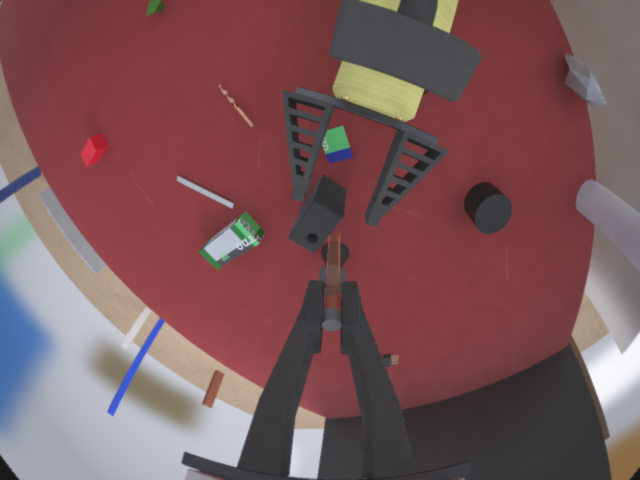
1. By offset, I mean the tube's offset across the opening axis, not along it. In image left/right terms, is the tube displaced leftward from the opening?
No
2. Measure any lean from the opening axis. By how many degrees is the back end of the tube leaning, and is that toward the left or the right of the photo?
4°, toward the right.
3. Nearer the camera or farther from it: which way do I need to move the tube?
Farther from it.
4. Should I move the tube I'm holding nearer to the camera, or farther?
I should move it farther.
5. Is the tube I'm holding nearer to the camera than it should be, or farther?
It's nearer than it should be.
